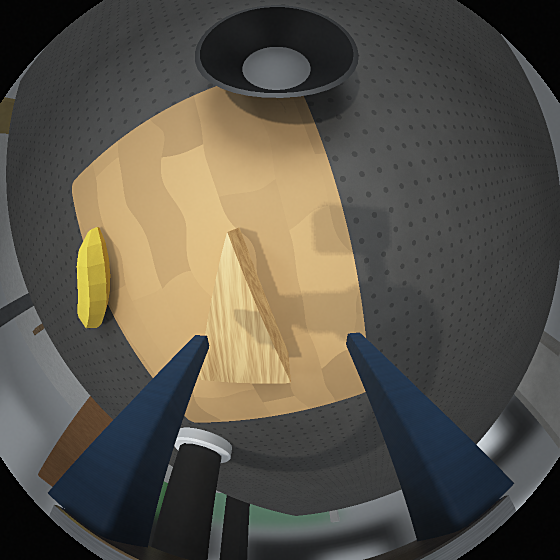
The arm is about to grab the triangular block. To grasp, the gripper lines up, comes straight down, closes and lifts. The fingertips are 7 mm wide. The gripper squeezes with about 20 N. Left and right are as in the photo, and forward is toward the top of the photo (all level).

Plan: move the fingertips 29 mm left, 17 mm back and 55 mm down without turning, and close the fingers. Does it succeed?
Yes

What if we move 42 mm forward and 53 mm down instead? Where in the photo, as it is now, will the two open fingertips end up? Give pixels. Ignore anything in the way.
[226, 231] and [326, 229]

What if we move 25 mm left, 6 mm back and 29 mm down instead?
[184, 319] and [286, 320]

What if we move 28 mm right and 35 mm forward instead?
[271, 260] and [415, 261]
